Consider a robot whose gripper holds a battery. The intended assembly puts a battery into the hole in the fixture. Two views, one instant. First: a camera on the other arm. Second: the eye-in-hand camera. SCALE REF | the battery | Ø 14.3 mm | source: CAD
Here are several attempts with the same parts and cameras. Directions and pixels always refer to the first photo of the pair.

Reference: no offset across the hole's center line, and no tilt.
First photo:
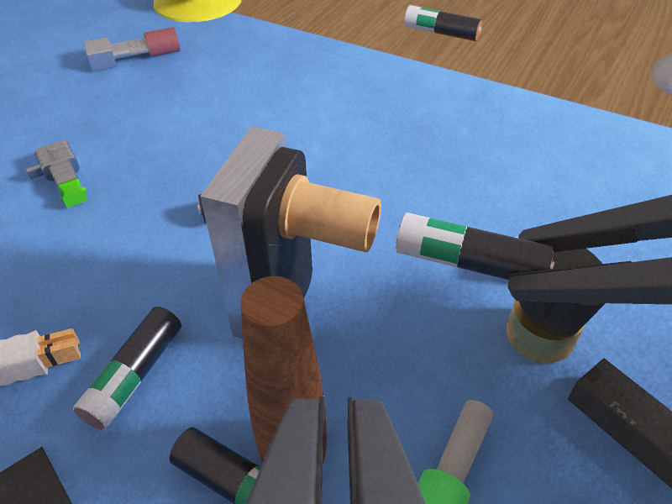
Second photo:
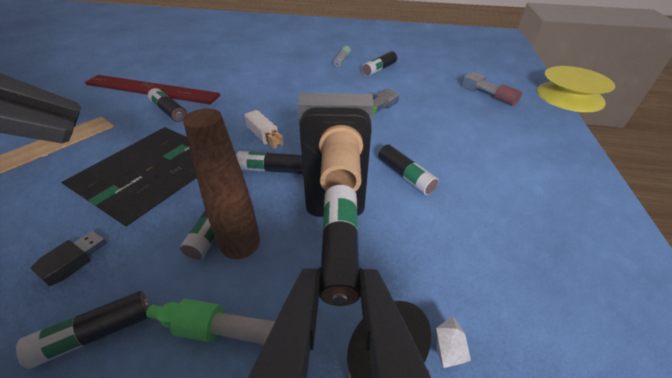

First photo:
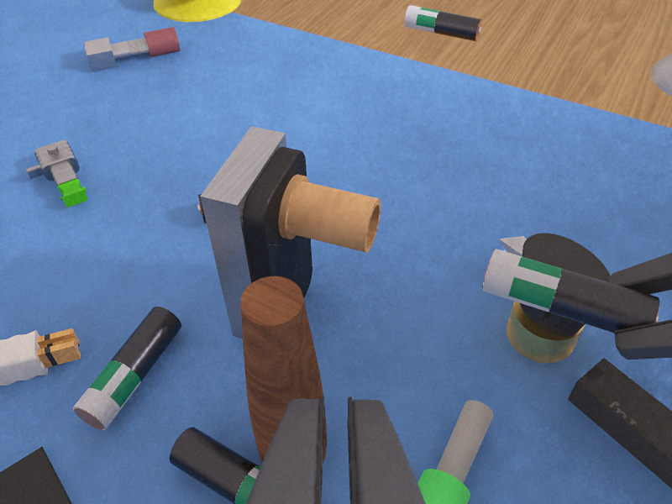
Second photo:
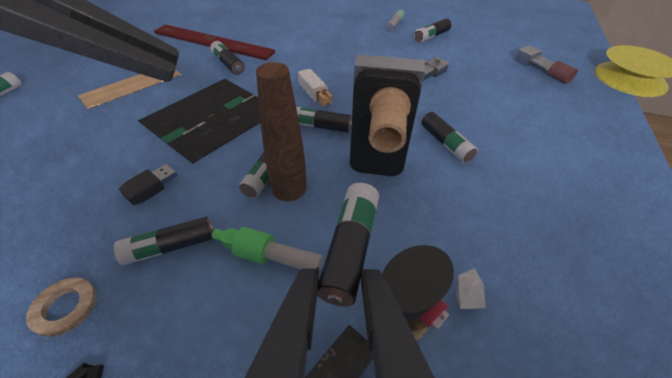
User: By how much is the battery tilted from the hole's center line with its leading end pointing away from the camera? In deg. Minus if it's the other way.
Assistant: +4

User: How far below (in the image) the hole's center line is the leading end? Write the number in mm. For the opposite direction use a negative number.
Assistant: +5
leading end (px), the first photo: x=488, y=269
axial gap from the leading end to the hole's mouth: 42 mm

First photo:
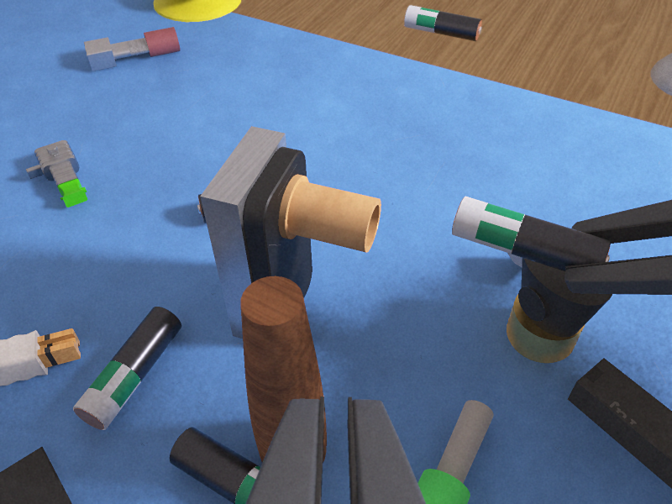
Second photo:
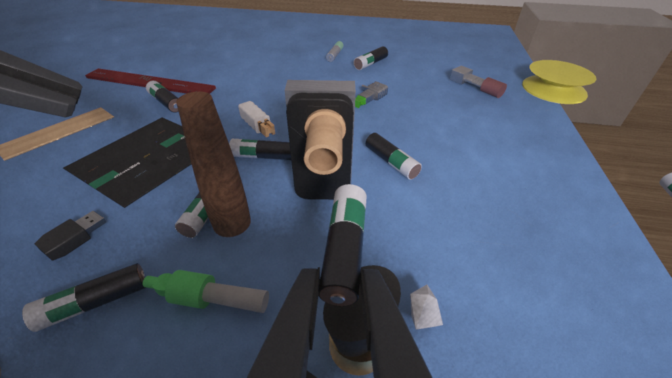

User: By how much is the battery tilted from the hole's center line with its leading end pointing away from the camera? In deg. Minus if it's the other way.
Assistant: +4

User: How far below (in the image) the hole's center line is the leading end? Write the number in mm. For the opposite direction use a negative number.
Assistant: -10
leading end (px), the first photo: x=458, y=215
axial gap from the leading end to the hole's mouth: 27 mm

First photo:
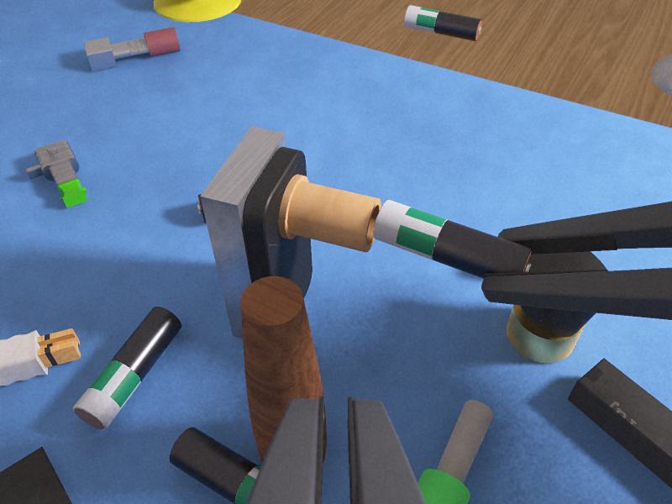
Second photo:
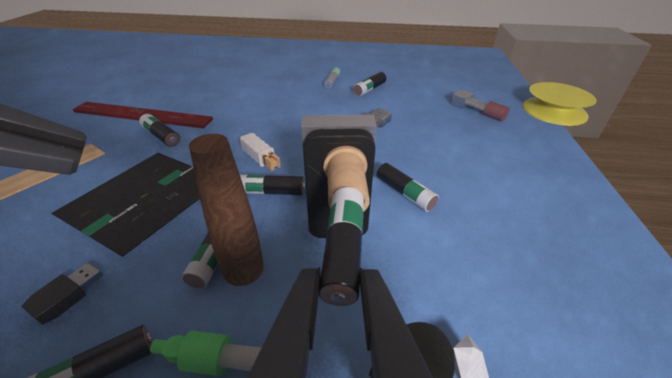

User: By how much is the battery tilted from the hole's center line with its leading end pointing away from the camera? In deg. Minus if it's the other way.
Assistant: +5

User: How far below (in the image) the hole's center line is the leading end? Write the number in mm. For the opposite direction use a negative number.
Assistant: -3
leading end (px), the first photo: x=381, y=219
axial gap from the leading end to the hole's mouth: 3 mm

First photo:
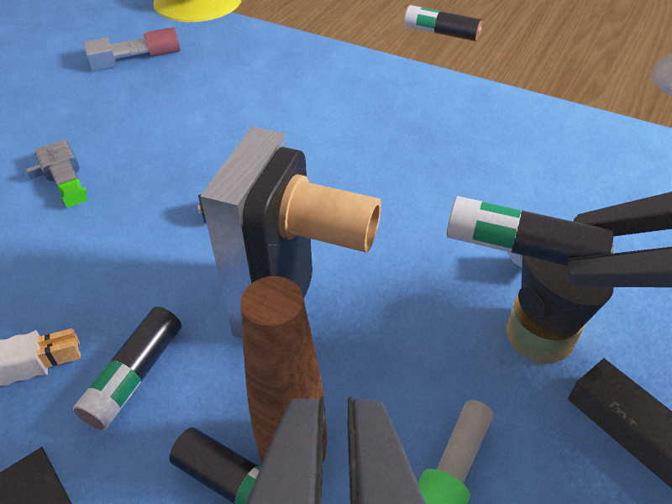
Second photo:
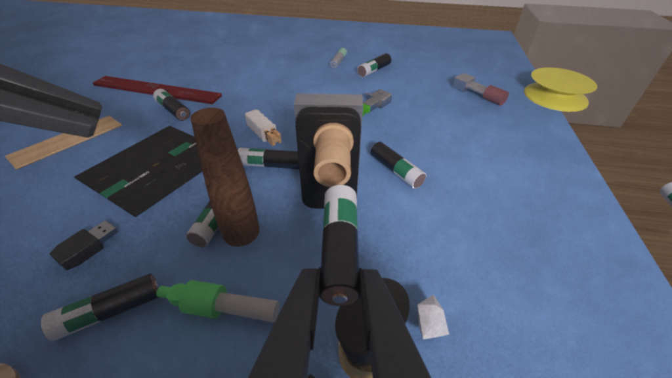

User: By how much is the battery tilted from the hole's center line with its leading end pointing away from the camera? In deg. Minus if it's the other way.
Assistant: 0

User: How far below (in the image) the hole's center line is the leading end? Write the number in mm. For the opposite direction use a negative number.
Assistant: -9
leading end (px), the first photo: x=451, y=216
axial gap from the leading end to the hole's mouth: 26 mm
